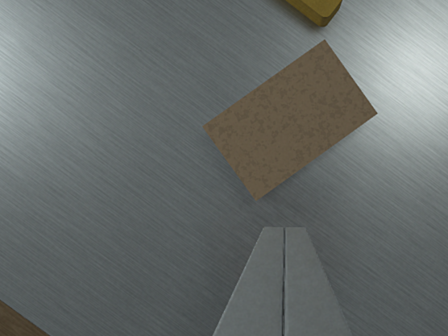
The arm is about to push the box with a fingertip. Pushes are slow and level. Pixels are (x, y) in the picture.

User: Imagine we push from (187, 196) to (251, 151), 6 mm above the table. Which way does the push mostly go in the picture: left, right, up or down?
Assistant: right

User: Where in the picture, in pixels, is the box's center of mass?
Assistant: (290, 122)

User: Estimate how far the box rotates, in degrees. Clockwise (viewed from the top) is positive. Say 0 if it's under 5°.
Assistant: 0
